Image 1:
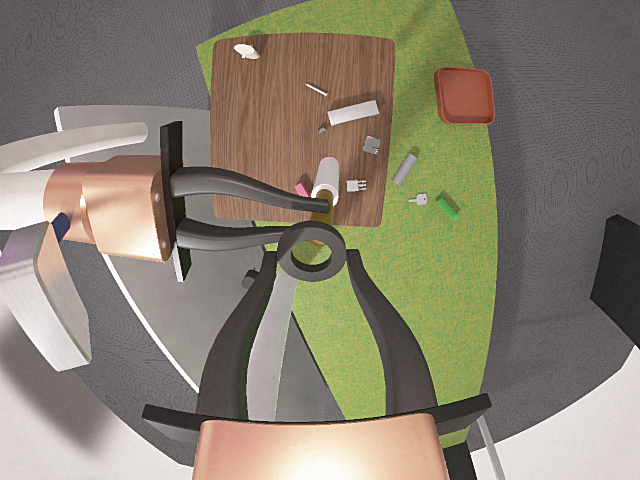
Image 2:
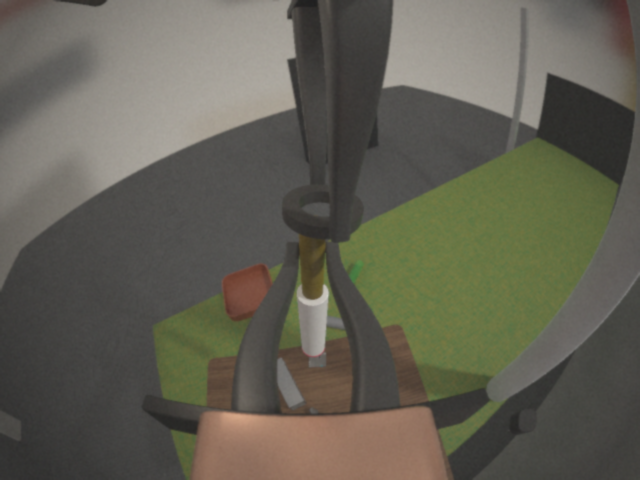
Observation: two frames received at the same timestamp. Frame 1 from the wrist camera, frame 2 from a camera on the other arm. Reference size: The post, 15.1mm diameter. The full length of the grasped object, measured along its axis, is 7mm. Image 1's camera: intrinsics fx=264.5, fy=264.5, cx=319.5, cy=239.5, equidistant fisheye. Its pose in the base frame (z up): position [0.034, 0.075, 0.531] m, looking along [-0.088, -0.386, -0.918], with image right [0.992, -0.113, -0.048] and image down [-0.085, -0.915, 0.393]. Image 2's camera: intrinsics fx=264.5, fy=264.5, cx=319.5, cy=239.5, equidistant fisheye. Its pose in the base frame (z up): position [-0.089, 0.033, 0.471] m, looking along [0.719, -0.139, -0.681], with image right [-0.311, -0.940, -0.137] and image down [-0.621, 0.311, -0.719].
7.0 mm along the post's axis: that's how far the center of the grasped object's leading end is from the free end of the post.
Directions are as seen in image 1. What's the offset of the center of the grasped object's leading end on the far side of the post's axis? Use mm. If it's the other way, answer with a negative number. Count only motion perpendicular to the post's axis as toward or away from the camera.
5
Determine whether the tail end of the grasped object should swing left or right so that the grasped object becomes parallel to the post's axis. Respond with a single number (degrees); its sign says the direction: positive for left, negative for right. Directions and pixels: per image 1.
4
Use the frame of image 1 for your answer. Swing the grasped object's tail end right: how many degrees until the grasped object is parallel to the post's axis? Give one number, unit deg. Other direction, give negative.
-4
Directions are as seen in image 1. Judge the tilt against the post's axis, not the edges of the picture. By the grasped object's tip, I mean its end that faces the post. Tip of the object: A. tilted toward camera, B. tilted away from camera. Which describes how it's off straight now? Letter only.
A
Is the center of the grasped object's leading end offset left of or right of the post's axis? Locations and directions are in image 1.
Left
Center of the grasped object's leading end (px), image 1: (311, 249)
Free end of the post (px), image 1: (318, 237)
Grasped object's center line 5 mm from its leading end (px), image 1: (311, 254)
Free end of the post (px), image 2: (312, 222)
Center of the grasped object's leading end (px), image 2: (322, 214)
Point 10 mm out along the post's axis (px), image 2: (312, 206)
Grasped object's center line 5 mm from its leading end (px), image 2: (322, 206)
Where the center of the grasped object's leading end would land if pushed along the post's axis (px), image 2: (321, 225)
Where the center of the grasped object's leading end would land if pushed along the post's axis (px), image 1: (312, 243)
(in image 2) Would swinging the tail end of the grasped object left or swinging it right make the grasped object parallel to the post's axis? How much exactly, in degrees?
3° left
